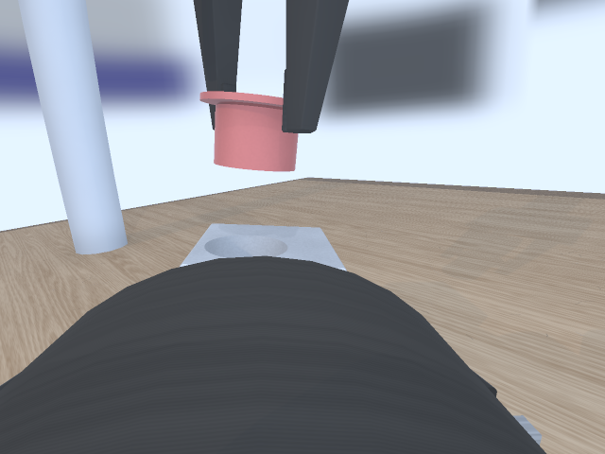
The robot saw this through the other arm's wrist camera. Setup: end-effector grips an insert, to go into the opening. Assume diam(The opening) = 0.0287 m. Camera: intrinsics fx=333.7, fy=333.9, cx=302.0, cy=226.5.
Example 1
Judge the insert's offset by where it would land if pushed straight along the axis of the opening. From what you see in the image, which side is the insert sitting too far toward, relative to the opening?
The right
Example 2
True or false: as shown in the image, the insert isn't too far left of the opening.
True
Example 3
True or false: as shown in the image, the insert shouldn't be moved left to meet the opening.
False
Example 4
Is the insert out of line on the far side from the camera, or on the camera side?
On the far side from the camera, 6.4 mm.
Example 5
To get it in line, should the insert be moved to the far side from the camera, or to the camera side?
To the camera side, 6.4 mm.
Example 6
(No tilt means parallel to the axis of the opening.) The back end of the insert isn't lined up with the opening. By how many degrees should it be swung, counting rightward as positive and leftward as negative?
-2°
